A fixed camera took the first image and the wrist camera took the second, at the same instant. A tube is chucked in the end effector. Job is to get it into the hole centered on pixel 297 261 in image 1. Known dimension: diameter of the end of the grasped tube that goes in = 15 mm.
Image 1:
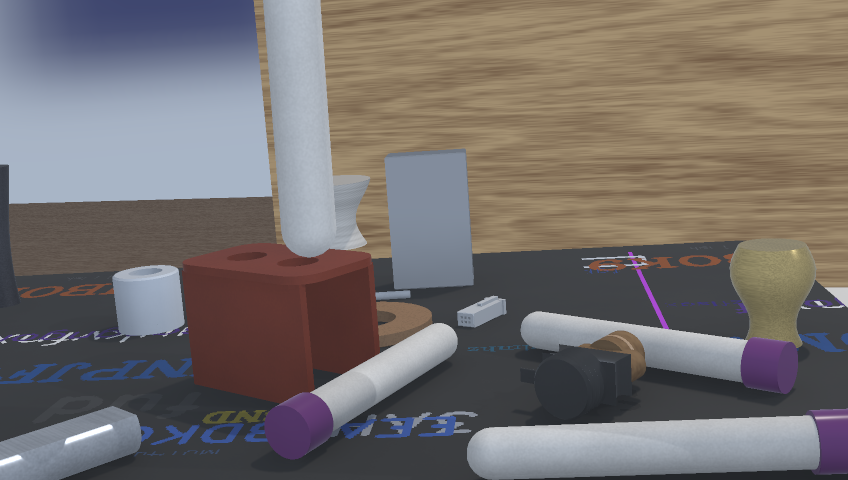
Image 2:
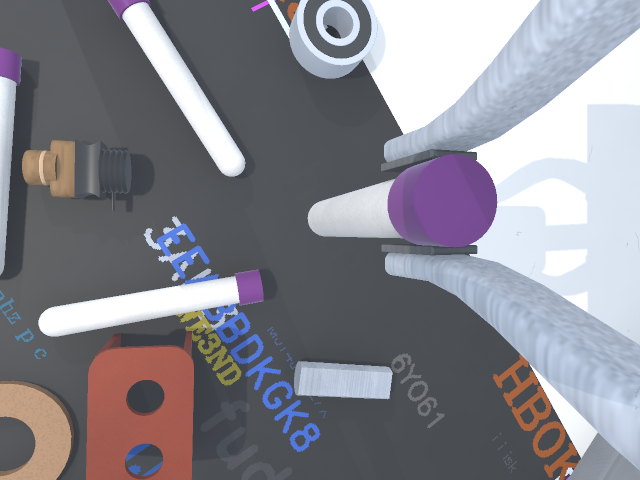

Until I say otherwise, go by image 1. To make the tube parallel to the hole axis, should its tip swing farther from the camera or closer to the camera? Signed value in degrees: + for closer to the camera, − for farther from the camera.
-1
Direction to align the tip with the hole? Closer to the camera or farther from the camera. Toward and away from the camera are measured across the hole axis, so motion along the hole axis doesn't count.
Farther
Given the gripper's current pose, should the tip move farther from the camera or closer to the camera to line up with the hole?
Farther
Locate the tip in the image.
(310, 256)
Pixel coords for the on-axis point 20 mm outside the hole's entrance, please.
(292, 209)
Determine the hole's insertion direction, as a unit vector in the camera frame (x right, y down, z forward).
[0.07, 0.98, 0.18]
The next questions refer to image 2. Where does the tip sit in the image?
(321, 219)
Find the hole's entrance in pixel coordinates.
(145, 397)
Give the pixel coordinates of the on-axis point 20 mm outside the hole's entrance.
(139, 415)
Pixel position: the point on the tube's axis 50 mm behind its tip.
(357, 214)
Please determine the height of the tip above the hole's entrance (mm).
23.1 mm
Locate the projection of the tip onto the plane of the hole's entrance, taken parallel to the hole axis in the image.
(309, 220)
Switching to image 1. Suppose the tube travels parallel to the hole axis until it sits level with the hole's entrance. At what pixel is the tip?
(318, 337)
